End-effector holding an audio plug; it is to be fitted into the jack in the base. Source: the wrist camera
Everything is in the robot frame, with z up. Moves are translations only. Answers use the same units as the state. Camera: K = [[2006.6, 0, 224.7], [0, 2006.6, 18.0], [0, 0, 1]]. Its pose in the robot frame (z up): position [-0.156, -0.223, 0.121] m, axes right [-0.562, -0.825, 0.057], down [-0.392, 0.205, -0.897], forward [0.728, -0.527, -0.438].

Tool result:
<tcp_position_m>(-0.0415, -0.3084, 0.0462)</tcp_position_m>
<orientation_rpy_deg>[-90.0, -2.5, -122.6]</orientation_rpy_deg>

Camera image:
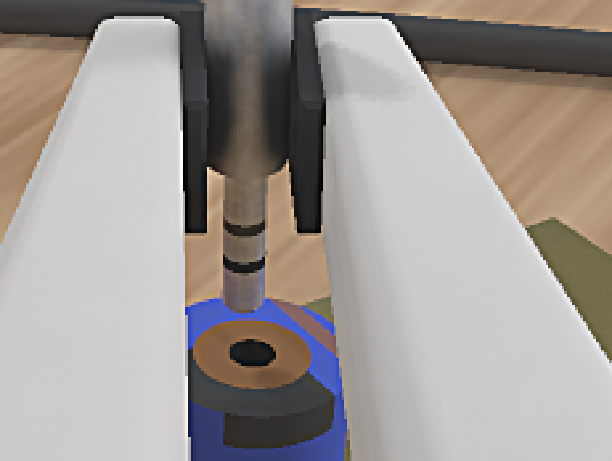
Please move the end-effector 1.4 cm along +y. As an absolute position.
(-0.0415, -0.2944, 0.0462)

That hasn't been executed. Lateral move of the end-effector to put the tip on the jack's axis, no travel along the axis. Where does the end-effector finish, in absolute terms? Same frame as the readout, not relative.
(-0.0415, -0.3098, 0.0462)

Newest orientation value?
[-90.0, -2.5, -122.6]
